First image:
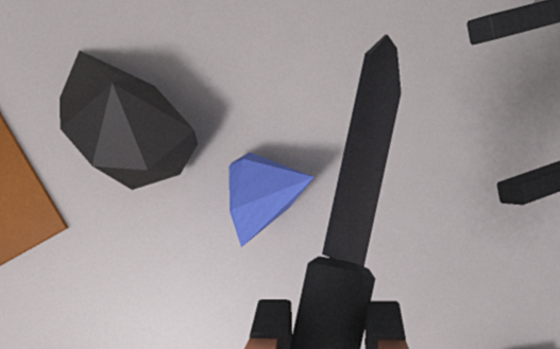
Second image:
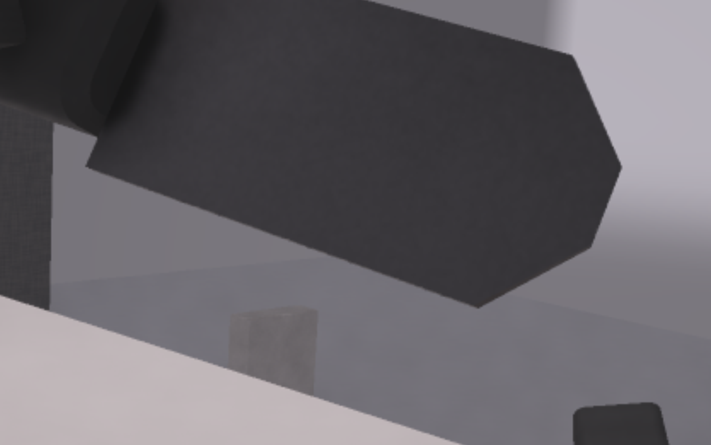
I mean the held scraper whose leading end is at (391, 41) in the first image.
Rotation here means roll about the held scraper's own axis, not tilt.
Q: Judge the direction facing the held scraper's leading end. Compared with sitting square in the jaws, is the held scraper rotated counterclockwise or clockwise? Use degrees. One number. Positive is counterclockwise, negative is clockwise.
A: -22

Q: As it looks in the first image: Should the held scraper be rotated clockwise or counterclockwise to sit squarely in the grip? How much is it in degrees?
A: Clockwise, 22°
